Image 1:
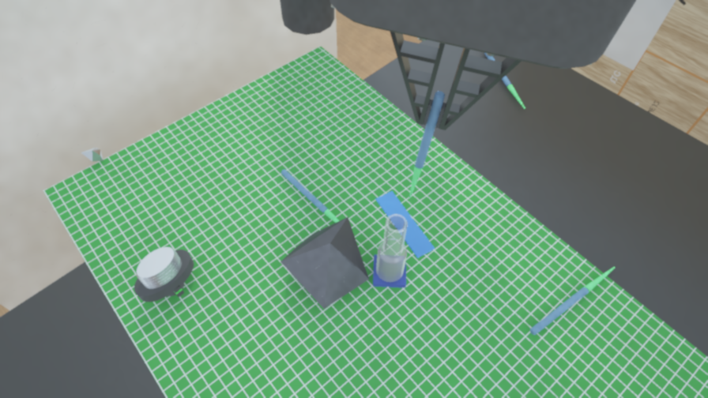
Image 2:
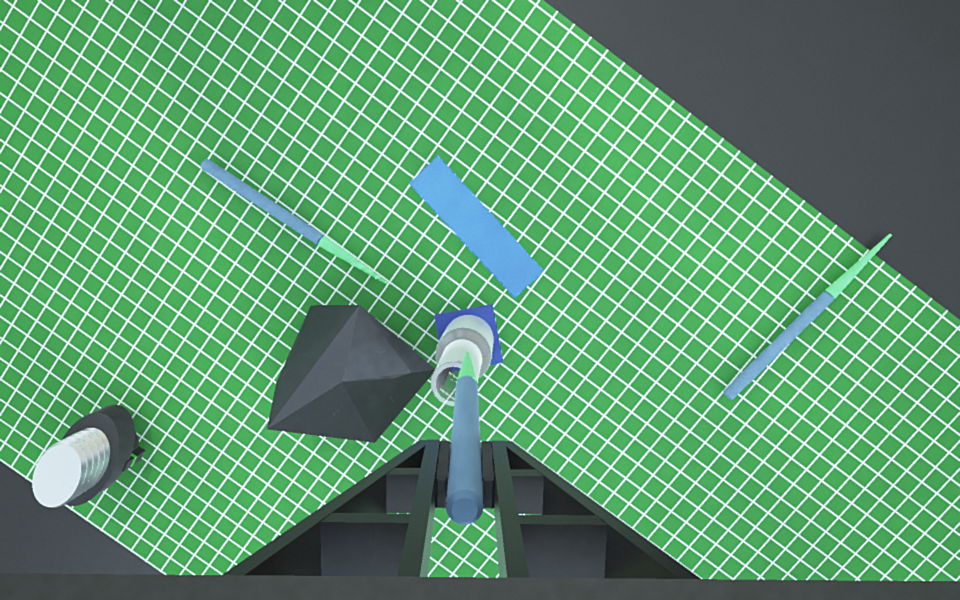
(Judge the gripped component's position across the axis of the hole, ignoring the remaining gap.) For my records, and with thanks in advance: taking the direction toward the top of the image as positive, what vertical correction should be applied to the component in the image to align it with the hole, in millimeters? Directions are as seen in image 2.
-15.9 mm
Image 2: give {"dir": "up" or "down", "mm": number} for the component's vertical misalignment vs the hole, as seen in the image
{"dir": "up", "mm": 15.9}
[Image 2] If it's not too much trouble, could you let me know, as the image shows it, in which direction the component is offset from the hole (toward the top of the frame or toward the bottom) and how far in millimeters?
Toward the top of the frame, 15.9 mm
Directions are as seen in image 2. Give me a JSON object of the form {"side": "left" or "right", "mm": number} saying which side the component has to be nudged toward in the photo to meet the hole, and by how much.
{"side": "left", "mm": 6.4}
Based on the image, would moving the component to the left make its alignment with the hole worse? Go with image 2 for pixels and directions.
No
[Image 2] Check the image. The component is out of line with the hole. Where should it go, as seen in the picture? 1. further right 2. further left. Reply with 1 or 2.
2
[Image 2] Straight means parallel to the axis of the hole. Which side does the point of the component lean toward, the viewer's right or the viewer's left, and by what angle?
The viewer's left, 4°
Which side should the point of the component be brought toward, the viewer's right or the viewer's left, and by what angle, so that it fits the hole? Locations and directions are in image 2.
The viewer's right, 4°
